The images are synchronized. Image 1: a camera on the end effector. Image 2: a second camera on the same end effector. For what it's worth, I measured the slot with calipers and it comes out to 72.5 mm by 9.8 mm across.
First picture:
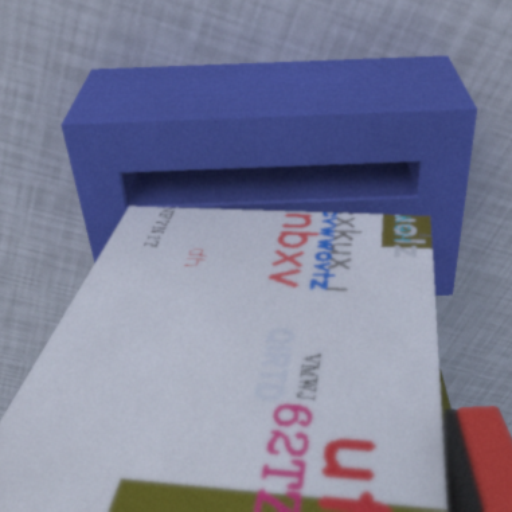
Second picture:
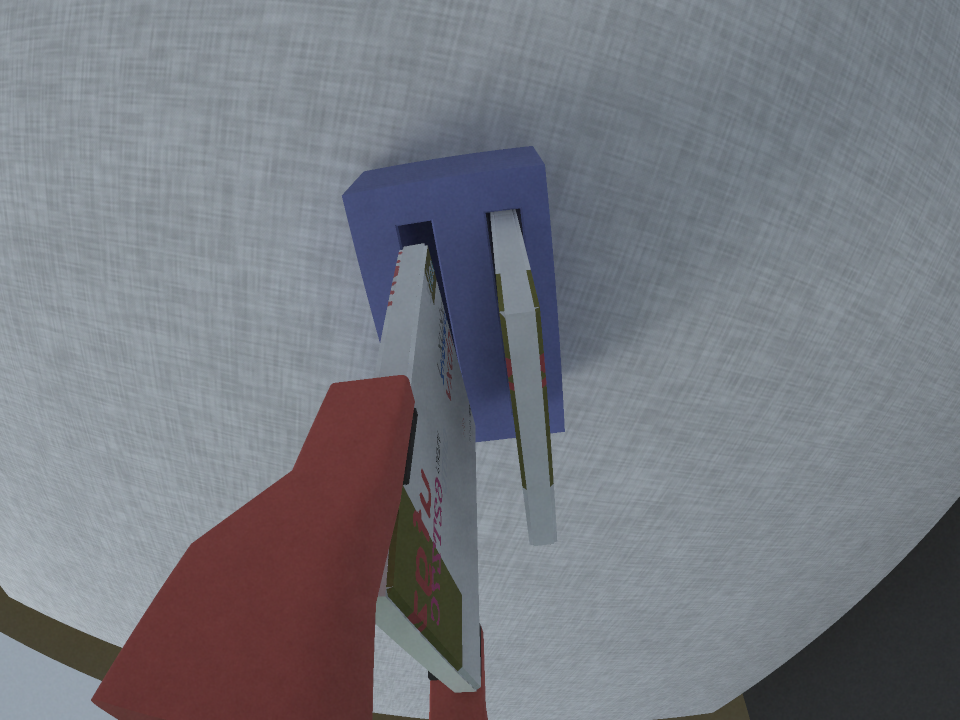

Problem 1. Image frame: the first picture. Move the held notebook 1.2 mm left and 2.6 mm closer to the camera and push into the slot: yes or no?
No. Swing the held notebook's tail end 9° right, pivoting on its leading end. Then make that move, and slide it straight in.
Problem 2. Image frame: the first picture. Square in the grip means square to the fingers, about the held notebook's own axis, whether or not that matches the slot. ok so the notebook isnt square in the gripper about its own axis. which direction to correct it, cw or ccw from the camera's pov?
cw
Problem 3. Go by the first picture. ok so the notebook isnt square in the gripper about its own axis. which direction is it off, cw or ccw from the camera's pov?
ccw
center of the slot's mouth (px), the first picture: [271, 185]
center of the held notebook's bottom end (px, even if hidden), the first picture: [276, 220]
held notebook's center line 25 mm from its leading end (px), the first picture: [257, 291]
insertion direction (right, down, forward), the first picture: [-0.02, -0.55, 0.84]
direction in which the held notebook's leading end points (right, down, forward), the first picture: [0.14, -0.53, 0.83]
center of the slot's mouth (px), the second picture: [436, 332]
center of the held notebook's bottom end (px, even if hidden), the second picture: [442, 347]
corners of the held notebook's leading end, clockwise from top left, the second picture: [404, 248], [424, 244], [472, 421], [456, 423]
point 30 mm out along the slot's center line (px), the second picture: [429, 389]
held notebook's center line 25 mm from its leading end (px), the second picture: [439, 410]
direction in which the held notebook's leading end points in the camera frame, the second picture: [-0.03, -0.67, 0.74]
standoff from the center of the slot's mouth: 11.1 mm
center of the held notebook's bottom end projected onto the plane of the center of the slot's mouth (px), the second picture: [444, 328]
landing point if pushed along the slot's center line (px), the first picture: [276, 194]
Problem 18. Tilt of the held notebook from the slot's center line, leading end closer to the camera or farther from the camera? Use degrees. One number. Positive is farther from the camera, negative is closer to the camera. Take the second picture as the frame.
-9
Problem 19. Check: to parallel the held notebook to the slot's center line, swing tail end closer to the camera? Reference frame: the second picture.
yes
